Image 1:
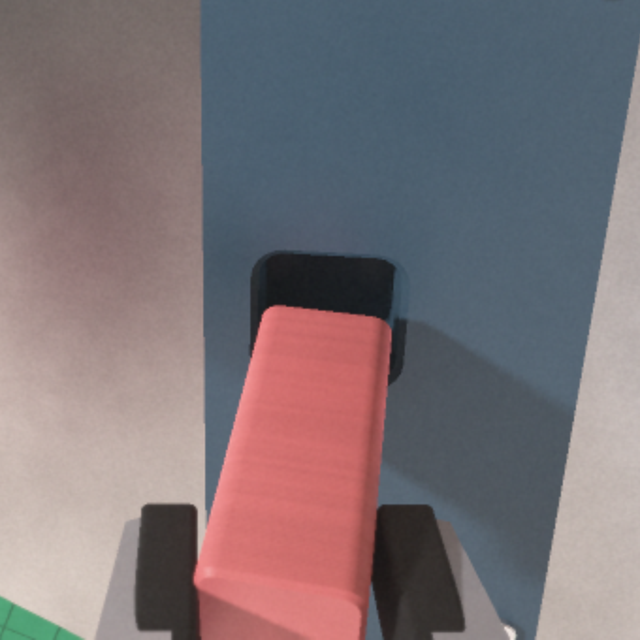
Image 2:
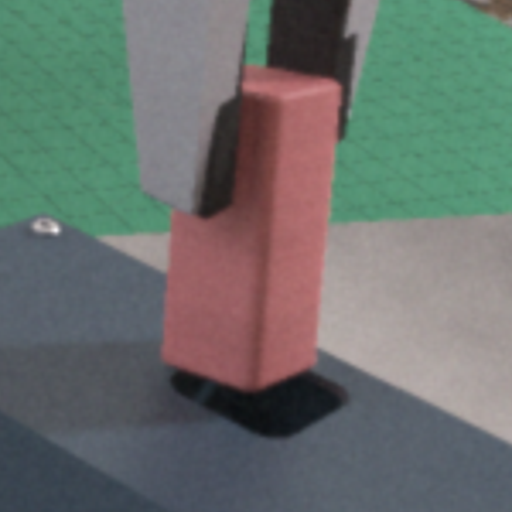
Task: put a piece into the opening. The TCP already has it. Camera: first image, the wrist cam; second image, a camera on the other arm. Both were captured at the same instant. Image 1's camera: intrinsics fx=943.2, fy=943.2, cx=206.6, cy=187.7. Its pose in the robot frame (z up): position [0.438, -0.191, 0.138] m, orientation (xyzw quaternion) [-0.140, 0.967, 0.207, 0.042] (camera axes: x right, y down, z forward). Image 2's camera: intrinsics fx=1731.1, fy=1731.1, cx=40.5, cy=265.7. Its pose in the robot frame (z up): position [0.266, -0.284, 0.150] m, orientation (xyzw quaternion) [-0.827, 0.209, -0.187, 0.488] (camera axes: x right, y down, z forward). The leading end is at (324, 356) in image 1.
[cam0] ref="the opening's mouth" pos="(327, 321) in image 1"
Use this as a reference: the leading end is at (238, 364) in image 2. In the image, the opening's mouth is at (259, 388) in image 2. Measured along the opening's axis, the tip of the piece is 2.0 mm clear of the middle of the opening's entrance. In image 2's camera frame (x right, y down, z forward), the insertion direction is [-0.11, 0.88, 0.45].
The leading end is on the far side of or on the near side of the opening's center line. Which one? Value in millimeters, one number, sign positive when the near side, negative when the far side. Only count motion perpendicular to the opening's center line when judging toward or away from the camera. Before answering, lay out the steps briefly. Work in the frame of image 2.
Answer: Image 2: leading end at (238, 364), opening at (259, 388)
Image 1: leading end at (324, 356), opening at (327, 321)
Let g be the gap along the axis, d the offset away from image 2's camera, and s the offset to the right in image 2
s ≈ -3.7 mm
In image 2 it looks 2.9 mm out along the axis: 0.87 g + 0.5 d = 2.9
In image 1 it looks -0.2 mm across the axis (right is positive): -0.86 d - 0.52 s = -0.2
Solving: g = 1.9 mm, d = 2.5 mm
Answer: -2.5
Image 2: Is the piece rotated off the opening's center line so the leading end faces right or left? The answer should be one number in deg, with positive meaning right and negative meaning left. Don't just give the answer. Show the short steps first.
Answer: Leading end at (238, 364)
30 mm back along its center line: (253, 165)
If it were straight, that would be at (272, 178)
The difference has a component of 20.8 px left
At about 7.17 px/mm, that's 20.8 / 7.17 = 2.9 mm
Its rear end leans asin(2.9 / 30) = 6° that way, so its leading end points right
Answer: 6
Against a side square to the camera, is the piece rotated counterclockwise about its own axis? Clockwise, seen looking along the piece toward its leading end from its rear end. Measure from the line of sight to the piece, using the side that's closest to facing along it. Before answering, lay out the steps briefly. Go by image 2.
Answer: Across its leading end, its midline runs from (194, 349) to (283, 379)
Square to the camera, that would run from (183, 359) to (293, 368)
So it's rolled about 35° clockwise
Answer: No
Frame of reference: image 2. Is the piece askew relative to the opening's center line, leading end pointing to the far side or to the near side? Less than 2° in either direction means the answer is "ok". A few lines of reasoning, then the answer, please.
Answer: If it were straight, the piece would be seen about 61° from end-on
It's seen about 70° from end-on
Its rear end leans 70 - 61 = 9° to the far side, so its leading end points to the near side
Answer: Near side
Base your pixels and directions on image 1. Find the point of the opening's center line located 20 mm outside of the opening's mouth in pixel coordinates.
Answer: (323, 408)
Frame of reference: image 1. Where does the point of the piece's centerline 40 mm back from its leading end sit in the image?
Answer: (281, 615)
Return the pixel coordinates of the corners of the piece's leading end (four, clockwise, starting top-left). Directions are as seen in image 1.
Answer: (267, 304), (388, 319), (379, 407), (266, 391)
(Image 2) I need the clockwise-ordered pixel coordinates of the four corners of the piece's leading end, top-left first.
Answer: (160, 362), (226, 337), (315, 365), (250, 392)
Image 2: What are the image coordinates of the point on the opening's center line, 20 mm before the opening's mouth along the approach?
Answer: (283, 267)
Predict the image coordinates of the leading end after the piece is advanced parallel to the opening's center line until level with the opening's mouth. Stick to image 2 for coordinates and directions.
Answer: (236, 375)
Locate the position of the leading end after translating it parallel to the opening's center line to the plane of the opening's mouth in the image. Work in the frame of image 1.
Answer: (325, 349)
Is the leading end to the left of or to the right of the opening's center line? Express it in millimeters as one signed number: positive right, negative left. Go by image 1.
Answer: -0.2
